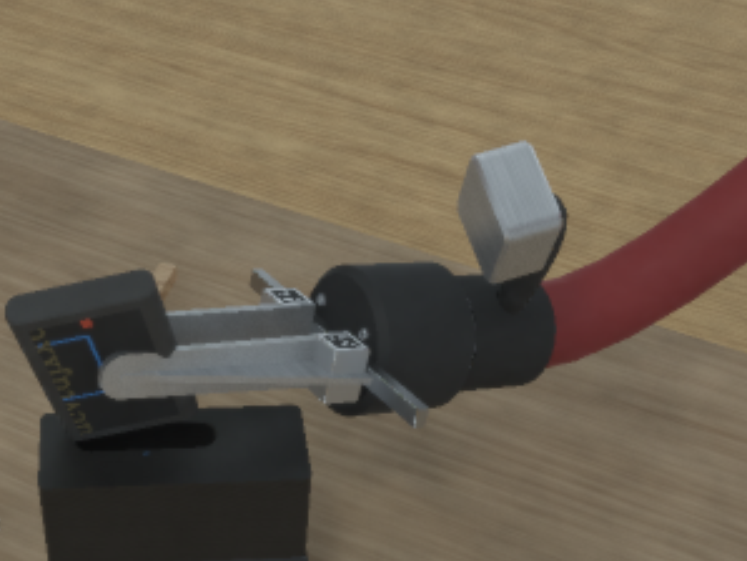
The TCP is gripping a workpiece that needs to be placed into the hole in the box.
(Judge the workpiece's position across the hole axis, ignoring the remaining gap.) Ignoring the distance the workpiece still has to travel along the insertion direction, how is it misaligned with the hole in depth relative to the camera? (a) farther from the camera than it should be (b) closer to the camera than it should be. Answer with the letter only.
a
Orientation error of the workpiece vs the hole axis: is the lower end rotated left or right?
Right
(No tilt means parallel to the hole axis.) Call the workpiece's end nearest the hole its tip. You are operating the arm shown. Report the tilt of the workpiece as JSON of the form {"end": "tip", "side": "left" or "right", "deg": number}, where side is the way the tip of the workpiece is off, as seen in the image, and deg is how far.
{"end": "tip", "side": "right", "deg": 12}
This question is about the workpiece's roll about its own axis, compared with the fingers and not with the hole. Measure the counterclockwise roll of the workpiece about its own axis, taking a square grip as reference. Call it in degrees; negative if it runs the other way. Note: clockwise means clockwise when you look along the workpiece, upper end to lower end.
-26
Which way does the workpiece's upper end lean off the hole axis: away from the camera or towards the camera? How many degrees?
14° towards
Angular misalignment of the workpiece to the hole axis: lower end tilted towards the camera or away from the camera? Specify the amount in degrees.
14° away
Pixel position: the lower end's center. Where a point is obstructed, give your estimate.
(131, 417)
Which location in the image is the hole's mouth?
(145, 435)
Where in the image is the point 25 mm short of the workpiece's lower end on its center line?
(116, 381)
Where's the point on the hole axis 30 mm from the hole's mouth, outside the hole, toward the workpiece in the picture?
(142, 377)
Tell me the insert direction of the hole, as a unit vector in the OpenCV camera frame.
[-0.03, 0.68, 0.73]
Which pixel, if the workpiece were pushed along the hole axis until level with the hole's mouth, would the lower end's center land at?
(132, 429)
